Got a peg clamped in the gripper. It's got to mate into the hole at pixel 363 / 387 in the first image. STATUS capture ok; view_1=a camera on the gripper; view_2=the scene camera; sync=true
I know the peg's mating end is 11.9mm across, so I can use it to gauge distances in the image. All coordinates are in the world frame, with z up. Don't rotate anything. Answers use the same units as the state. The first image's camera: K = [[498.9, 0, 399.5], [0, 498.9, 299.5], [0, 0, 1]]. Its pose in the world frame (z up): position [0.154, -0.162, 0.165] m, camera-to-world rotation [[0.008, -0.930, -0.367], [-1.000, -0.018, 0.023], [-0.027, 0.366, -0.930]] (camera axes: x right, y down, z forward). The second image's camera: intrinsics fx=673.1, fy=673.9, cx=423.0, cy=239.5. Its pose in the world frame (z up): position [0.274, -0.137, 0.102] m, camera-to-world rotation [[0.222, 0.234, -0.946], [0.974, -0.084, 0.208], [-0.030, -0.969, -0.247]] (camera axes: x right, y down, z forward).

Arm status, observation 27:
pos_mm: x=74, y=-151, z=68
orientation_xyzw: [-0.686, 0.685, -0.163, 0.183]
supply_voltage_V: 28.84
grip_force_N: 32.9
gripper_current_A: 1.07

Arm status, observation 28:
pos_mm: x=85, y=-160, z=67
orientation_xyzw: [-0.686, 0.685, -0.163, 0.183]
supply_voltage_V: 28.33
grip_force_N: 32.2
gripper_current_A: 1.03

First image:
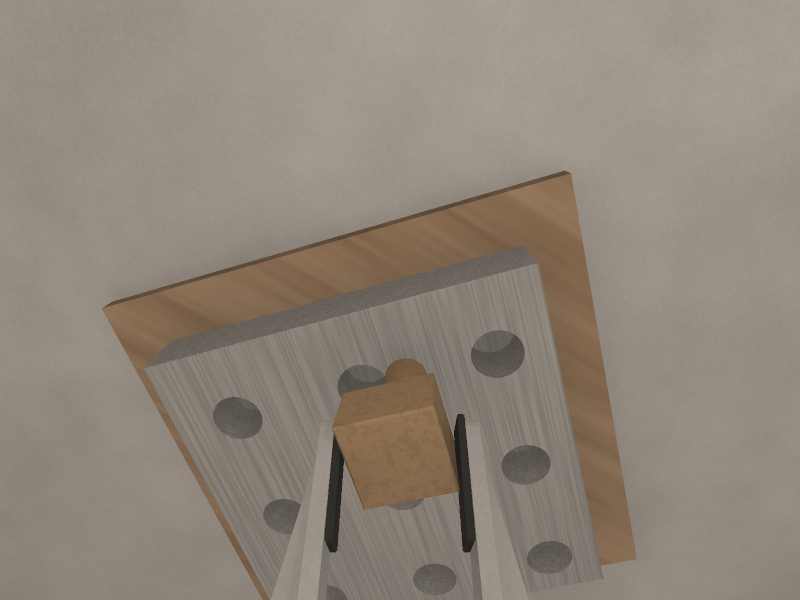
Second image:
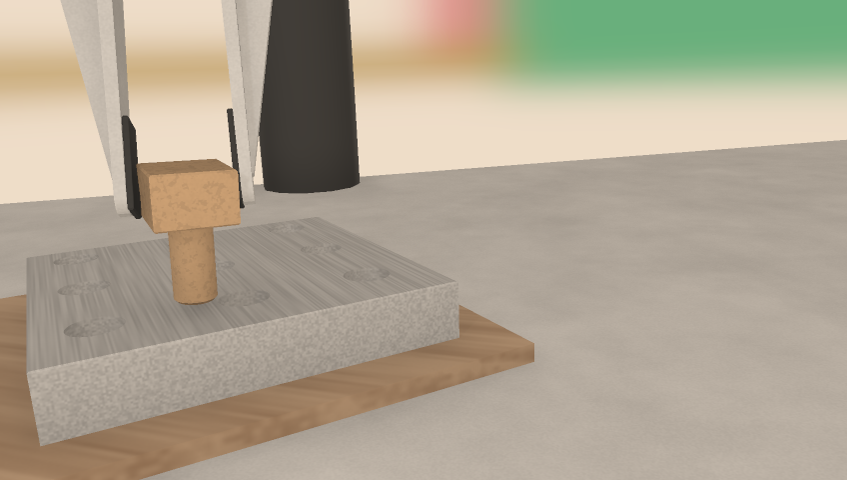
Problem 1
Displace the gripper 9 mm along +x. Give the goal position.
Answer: x=94, y=-160, z=67
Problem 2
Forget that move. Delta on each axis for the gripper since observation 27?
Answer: x=11, y=-9, z=-1
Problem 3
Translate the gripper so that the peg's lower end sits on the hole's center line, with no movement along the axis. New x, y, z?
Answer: x=79, y=-147, z=67
